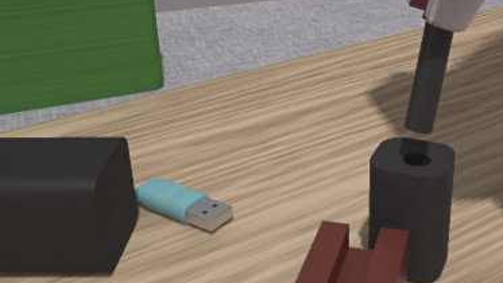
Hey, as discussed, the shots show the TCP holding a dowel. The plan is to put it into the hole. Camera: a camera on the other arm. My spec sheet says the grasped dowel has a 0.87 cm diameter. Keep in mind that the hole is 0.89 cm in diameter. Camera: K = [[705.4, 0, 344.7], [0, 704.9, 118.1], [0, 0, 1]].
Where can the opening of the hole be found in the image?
[416, 159]
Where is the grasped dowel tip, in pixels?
[418, 128]
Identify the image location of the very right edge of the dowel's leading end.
[432, 131]
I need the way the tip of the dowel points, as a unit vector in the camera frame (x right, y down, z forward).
[-0.16, 0.93, 0.32]
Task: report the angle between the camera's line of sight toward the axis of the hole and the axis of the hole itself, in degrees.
62
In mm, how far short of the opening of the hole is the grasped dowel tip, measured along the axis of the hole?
10.7 mm
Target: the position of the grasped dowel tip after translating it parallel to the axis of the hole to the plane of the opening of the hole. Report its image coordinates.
[416, 159]
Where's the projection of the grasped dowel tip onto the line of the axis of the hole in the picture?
[418, 128]
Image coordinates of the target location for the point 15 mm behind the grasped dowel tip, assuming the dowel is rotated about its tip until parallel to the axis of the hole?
[420, 82]
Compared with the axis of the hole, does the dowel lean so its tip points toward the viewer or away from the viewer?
toward
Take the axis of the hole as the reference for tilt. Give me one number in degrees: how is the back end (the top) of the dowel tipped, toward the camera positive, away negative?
-7°
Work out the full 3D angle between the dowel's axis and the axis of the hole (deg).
11
